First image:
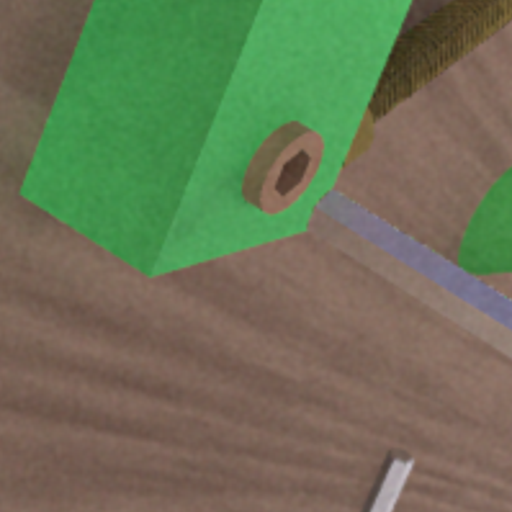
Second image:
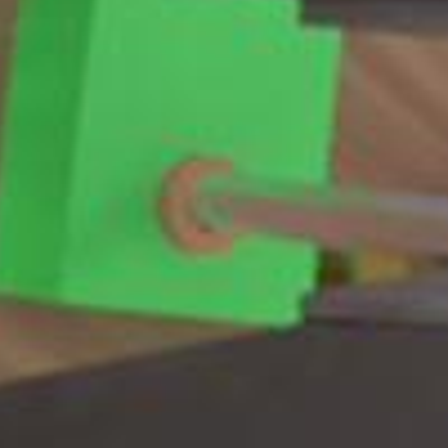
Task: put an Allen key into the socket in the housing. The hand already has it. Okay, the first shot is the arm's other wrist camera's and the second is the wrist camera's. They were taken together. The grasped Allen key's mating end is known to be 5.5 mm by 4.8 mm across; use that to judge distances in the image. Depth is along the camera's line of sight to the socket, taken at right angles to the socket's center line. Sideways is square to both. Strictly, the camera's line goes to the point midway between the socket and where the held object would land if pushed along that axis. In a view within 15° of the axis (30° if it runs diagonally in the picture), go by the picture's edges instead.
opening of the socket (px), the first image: [292, 173]
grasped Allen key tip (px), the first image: [321, 209]
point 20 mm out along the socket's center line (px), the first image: [440, 261]
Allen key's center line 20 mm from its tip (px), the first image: [477, 306]
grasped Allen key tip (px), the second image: [209, 200]
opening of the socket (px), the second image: [210, 205]
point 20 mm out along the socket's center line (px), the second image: [321, 210]
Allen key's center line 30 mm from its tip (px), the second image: [410, 227]
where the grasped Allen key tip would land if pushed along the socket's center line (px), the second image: [173, 198]
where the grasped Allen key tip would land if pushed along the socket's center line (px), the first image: [269, 177]
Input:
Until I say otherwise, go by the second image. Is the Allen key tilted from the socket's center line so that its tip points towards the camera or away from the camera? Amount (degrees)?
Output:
towards, 3 degrees
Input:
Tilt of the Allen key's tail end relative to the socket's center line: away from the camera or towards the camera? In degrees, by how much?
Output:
away, 3 degrees
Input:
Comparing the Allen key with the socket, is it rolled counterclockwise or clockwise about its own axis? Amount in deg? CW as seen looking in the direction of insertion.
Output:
counterclockwise, 9 degrees
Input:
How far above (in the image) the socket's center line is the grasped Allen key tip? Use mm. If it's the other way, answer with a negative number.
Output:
0.5
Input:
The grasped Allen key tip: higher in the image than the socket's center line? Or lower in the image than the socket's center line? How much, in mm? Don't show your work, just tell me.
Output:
higher, 0.5 mm
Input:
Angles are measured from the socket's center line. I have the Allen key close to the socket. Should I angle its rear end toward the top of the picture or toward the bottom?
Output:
Top
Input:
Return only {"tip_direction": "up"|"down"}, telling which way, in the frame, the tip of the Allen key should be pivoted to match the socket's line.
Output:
{"tip_direction": "down"}
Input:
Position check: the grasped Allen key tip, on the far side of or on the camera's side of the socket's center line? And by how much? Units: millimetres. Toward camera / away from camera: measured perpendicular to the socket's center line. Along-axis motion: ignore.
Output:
camera's side, 4.4 mm
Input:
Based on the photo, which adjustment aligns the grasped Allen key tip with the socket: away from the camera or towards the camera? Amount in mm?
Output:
away, 4.4 mm
